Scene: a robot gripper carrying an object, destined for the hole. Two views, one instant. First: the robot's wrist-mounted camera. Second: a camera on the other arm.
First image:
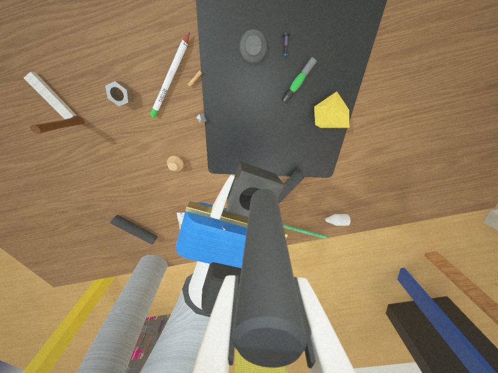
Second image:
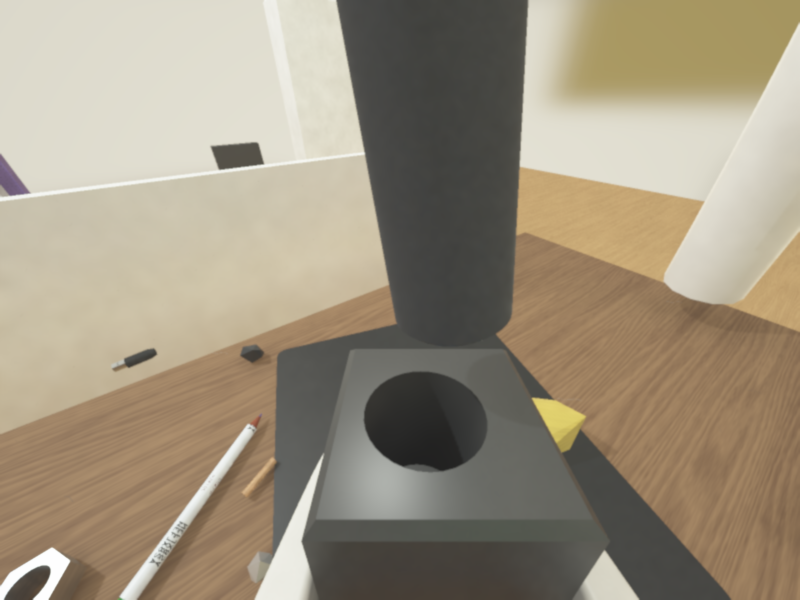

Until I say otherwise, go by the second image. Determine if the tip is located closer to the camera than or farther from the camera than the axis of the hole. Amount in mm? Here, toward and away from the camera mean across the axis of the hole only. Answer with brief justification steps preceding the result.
The second image: tip at (451, 316), hole at (424, 412)
The first image: tip at (264, 200), hole at (252, 199)
Let g be the gap along the axis, d the offset away from the second image's camera, and s the offset to the right in the second image
s ≈ 4.1 mm
In the second image it looks 19.2 mm out along the axis: 0.67 g + 0.74 d - 0.04 s = 19.2
In the first image it looks 3.5 mm out along the axis: 0.44 g - 0.66 d + 0.61 s = 3.5
Solving: g = 17.6 mm, d = 10.2 mm
Answer: farther, 10.2 mm

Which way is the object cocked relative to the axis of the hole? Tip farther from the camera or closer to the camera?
farther
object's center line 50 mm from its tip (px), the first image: (265, 235)
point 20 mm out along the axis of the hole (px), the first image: (254, 209)
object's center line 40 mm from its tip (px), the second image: (435, 81)
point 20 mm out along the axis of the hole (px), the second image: (429, 331)
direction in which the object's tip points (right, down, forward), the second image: [0.15, 0.86, 0.48]
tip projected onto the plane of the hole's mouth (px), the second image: (445, 380)
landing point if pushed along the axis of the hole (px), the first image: (261, 192)

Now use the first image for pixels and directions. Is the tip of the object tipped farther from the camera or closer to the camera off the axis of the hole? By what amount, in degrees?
farther, 3°

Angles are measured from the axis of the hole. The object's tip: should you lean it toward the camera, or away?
toward
